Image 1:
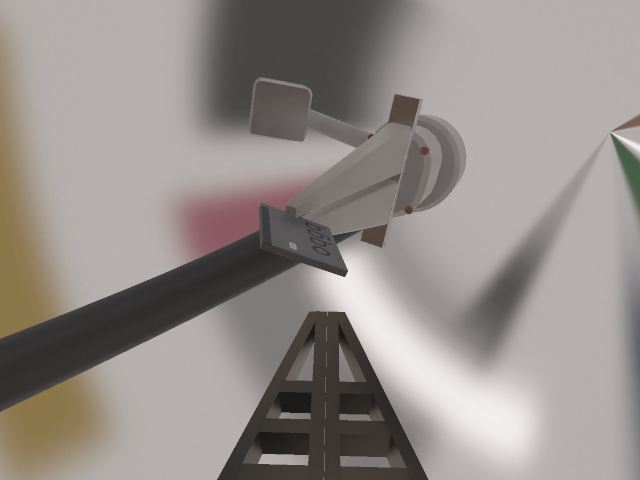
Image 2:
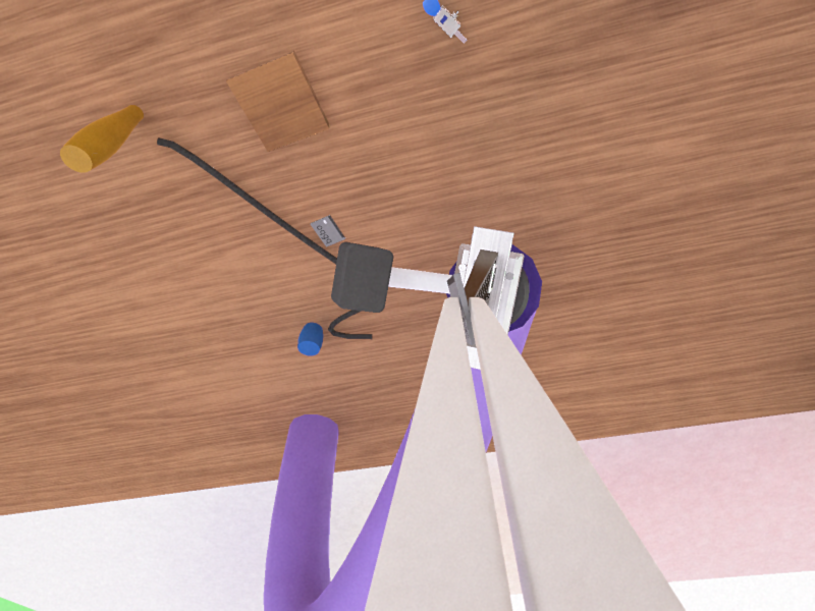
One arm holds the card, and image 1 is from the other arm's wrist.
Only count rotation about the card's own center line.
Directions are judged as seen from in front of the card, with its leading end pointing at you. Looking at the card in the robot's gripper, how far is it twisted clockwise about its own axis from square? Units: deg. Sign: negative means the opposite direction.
+13.7
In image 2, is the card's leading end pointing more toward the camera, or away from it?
away
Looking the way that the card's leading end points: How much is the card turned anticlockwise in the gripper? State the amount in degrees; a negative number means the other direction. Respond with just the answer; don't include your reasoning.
+13.7
